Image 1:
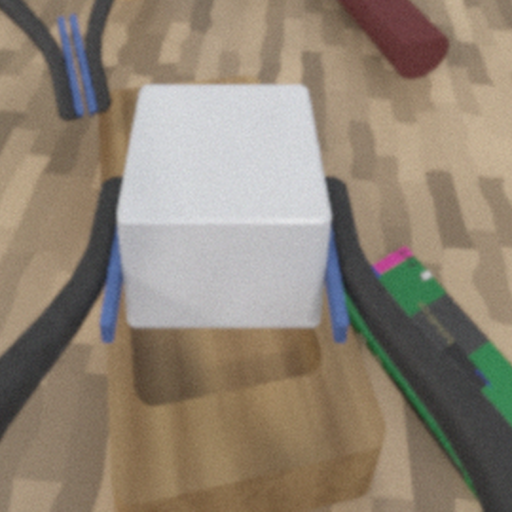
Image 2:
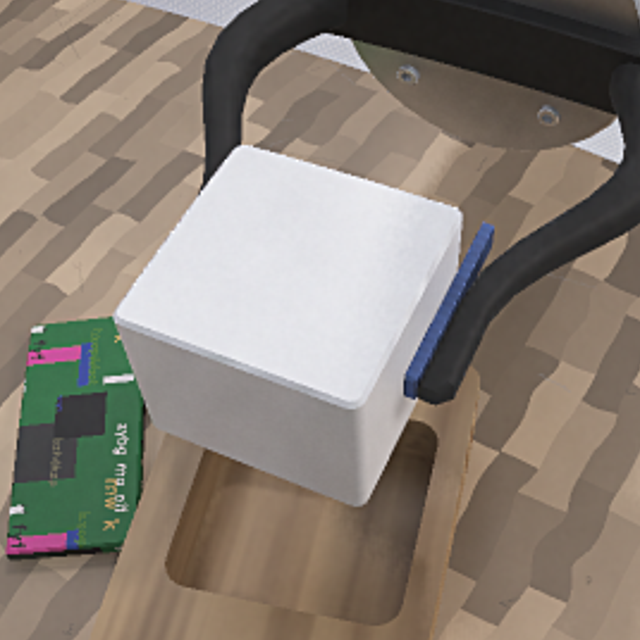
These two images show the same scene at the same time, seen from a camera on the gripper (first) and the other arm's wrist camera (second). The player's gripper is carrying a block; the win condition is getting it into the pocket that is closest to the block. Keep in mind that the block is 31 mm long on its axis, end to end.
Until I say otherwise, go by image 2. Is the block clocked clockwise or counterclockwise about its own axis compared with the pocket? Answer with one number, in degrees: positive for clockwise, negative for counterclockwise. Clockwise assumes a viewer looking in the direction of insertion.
11

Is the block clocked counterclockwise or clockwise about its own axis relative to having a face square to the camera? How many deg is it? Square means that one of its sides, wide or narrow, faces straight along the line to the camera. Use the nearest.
clockwise, 32°

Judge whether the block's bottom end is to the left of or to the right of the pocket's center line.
right

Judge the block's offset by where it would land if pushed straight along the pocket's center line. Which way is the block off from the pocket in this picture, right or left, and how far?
Right, 2.8 mm

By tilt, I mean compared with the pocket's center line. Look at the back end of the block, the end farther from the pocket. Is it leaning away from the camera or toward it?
Toward it

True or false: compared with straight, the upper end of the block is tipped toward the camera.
True

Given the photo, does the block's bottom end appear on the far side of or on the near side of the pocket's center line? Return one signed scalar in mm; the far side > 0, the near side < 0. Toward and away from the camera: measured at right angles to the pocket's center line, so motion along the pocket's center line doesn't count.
6.9

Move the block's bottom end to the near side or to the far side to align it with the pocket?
near side
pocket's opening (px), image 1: (216, 296)
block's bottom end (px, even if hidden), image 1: (223, 244)
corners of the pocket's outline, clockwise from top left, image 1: (123, 234), (276, 210), (327, 370), (135, 410)
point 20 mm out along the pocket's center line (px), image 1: (217, 247)
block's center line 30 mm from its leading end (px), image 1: (223, 146)
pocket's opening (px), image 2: (304, 500)
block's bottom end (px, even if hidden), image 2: (304, 374)
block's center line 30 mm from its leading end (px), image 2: (291, 262)
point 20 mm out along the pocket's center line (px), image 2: (297, 444)
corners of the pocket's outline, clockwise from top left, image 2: (227, 387), (442, 425), (397, 630), (158, 581)
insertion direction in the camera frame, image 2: [-0.02, 0.53, 0.85]
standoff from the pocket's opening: 31.1 mm
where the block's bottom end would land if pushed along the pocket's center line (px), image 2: (315, 468)
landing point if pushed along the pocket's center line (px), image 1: (220, 324)
